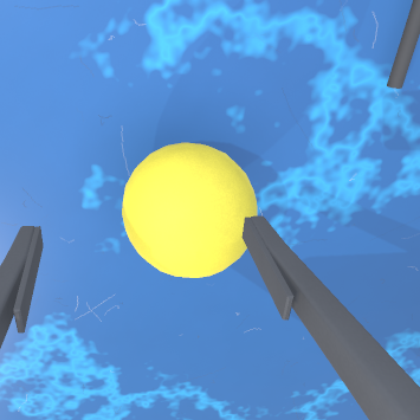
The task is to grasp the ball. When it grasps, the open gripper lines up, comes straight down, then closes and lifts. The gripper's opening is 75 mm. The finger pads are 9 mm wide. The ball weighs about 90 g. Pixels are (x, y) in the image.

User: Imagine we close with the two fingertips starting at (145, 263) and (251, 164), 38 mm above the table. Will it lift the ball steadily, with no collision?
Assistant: Yes
